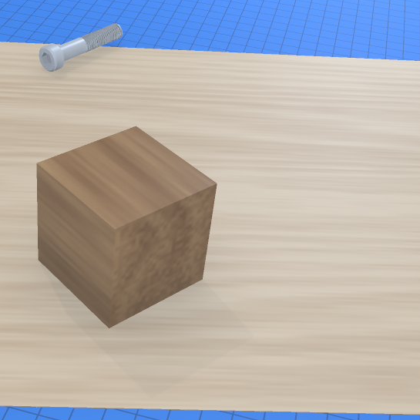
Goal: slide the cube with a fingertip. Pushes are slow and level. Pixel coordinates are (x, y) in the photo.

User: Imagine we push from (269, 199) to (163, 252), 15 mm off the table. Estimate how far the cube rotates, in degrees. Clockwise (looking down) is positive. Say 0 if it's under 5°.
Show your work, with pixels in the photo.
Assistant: In the photo, it goes mostly left.
The center of mass is at (123, 223). Projected to the push's height, it's at (121, 242).
The push's line passes below the center of mass.
Pushing left, below the center of mass, turns it clockwise.
Answer: 24
